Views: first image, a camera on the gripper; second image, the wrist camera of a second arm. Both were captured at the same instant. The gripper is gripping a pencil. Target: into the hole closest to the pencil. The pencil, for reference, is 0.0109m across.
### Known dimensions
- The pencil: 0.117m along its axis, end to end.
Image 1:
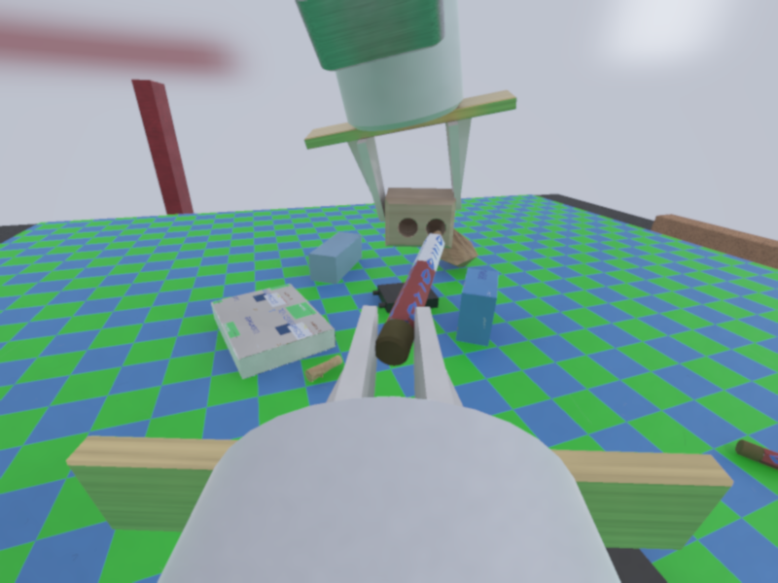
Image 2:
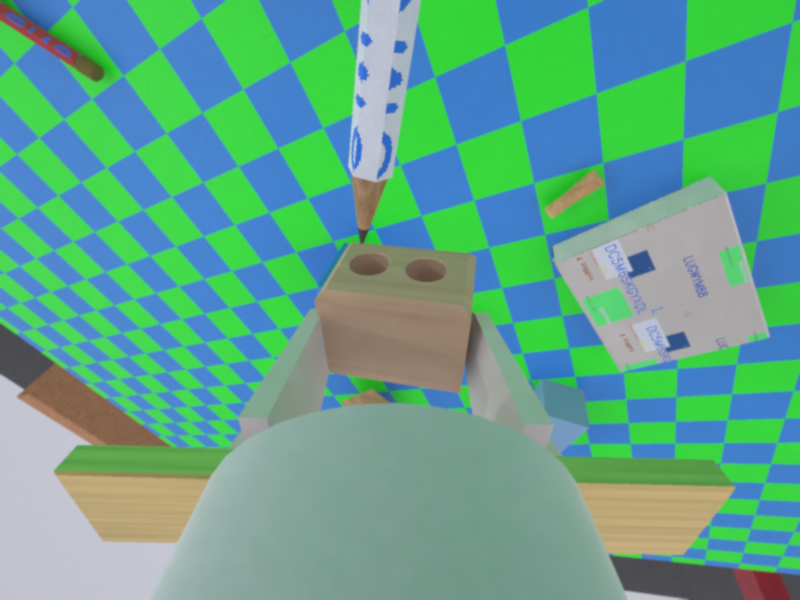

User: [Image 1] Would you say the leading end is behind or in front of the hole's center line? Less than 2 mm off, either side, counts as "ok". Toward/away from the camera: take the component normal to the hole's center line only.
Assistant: ok
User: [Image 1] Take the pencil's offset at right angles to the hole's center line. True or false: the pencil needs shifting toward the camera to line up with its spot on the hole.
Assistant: False
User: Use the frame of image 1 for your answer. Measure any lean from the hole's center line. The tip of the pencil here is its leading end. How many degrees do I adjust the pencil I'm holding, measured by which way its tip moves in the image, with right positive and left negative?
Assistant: -10°
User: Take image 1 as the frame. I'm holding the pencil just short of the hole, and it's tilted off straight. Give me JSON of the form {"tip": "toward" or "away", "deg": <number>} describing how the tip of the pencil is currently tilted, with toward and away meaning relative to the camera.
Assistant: {"tip": "away", "deg": 3}
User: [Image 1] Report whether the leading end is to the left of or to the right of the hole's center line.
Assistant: Right
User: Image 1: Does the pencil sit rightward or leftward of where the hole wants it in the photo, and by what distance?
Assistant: Rightward, 1.6 mm
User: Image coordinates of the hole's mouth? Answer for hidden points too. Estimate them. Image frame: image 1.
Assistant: (435, 228)
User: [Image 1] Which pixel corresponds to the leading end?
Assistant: (439, 230)
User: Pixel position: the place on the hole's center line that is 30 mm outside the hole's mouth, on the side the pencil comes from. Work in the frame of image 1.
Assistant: (439, 247)
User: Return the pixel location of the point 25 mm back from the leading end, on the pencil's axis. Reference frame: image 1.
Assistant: (433, 245)
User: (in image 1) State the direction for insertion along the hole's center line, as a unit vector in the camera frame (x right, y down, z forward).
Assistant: [0.06, -0.48, 0.88]
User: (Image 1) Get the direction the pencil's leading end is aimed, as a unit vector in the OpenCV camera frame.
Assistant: [0.25, -0.46, 0.85]
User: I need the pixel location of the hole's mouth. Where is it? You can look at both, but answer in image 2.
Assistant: (369, 263)
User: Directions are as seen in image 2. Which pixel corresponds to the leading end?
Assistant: (361, 242)
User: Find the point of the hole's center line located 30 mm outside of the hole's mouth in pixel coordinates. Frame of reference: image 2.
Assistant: (361, 158)
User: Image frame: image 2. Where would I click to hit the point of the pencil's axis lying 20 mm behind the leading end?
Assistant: (370, 173)
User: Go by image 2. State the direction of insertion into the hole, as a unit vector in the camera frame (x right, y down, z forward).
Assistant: [0.01, 0.78, 0.63]
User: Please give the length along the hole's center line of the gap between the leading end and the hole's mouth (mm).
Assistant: 7.4
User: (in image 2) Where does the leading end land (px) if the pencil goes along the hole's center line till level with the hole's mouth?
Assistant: (363, 264)
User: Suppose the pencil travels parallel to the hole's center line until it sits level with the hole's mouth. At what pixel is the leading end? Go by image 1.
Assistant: (438, 226)
